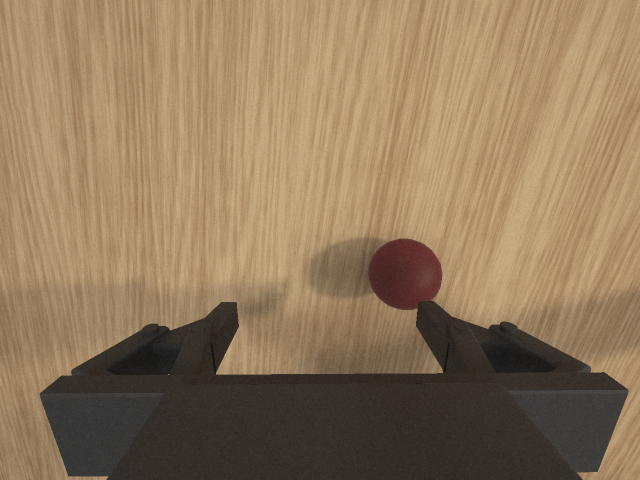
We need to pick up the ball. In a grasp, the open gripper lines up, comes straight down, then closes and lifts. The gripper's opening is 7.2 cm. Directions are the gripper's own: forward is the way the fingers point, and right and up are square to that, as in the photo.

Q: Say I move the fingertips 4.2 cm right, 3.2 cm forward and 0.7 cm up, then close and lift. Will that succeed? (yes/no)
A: yes
